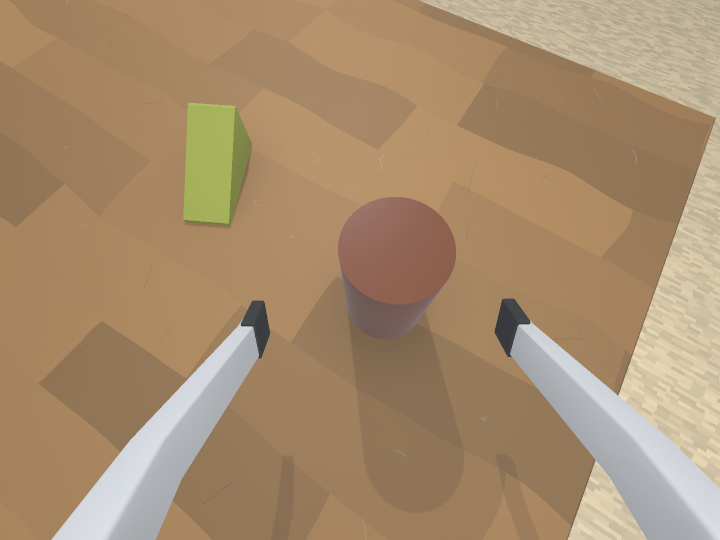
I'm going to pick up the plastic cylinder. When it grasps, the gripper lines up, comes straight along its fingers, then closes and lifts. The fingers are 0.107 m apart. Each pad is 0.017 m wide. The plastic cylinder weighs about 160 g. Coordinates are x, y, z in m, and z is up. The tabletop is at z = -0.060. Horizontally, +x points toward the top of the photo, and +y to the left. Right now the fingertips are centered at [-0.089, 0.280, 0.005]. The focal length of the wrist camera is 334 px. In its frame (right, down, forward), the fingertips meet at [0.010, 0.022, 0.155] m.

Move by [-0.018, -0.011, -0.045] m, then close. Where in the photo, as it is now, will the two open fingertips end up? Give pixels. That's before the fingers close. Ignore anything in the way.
[304, 366] and [492, 364]

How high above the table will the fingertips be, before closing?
0.021 m

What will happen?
The fingers miss it, and close on air.
